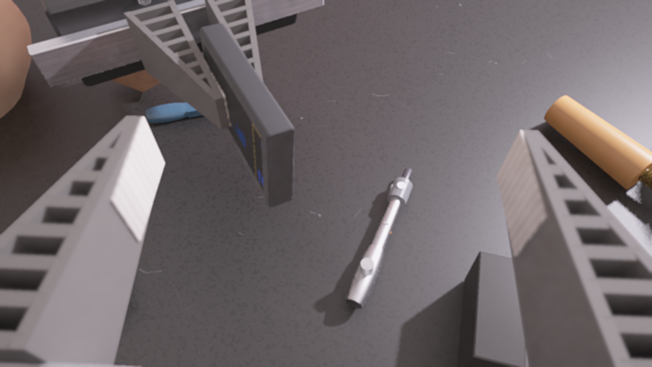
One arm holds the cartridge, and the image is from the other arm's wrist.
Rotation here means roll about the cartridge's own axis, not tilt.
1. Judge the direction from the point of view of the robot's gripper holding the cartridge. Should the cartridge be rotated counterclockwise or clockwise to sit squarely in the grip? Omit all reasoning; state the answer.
Clockwise

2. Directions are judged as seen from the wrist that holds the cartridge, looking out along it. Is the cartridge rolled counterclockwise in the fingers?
Yes
